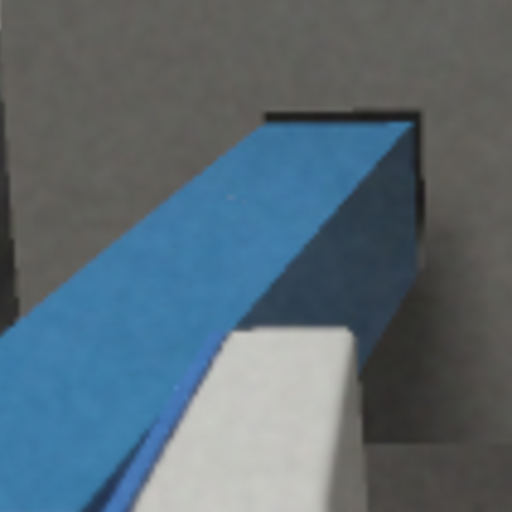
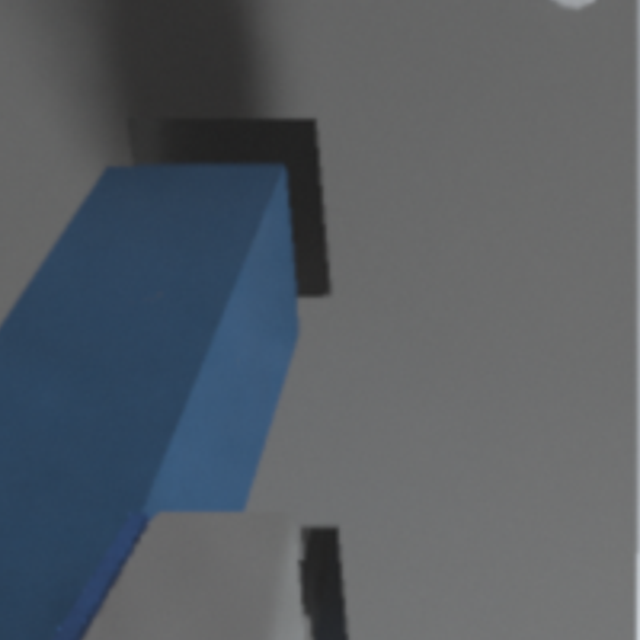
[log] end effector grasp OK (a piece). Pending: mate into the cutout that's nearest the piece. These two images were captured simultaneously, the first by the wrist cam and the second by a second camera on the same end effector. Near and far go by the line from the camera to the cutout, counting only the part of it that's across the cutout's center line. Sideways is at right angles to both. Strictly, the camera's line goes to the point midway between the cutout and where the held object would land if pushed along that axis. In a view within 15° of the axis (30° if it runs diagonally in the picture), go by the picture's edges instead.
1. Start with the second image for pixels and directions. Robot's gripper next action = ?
Tilt the piece's back end 2.3° away from the camera, pivoting on its tip. Shift the piece 0.7 mm right and 1.1 mm toward the camera. Then slide it straight in.
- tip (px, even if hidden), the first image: (340, 198)
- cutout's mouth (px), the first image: (344, 192)
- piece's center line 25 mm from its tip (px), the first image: (281, 265)
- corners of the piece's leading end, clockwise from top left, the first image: (267, 129), (408, 126), (413, 268), (275, 269)
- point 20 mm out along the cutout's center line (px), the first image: (301, 231)
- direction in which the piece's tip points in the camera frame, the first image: [0.03, -0.37, 0.93]
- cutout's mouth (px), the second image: (231, 210)
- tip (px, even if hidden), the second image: (206, 249)
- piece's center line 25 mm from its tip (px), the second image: (155, 359)
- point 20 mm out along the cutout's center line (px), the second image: (196, 298)
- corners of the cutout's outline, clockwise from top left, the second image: (126, 119), (316, 117), (331, 296), (151, 298)
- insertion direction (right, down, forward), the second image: [-0.03, -0.55, 0.83]
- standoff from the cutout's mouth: 7.7 mm
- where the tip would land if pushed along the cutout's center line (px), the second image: (219, 217)
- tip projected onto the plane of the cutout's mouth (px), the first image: (355, 185)
